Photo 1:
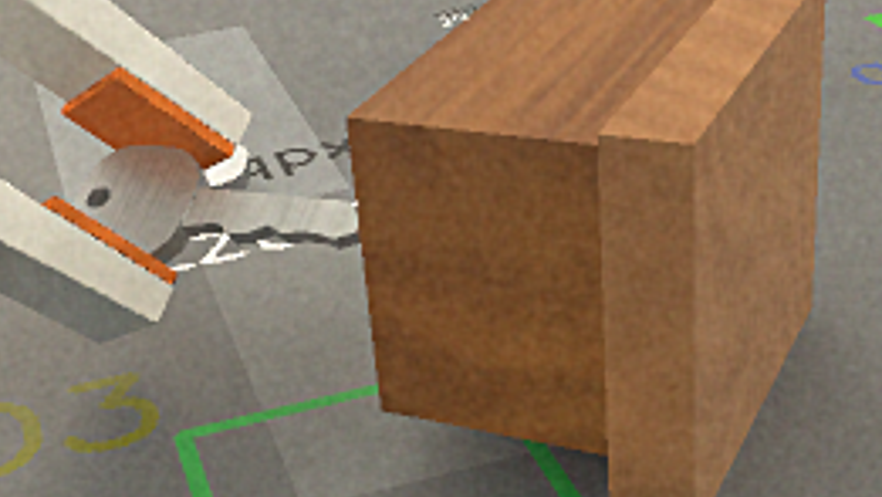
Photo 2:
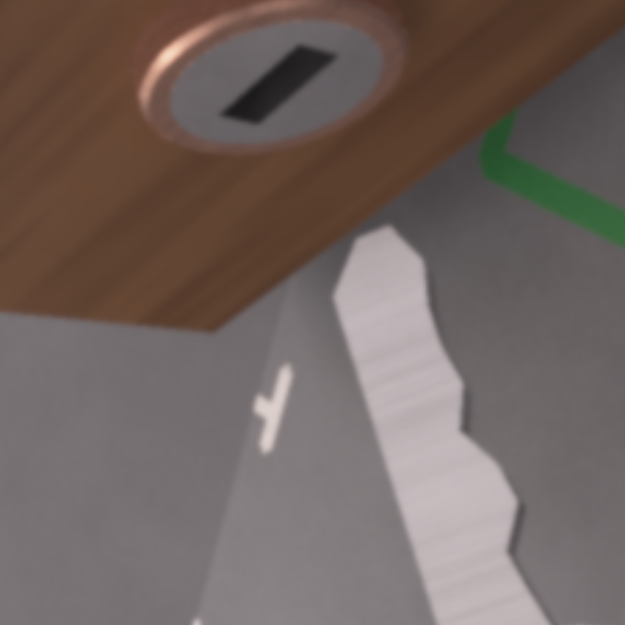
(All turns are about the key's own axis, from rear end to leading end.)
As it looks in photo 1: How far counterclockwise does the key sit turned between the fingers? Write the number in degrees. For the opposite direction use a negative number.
0
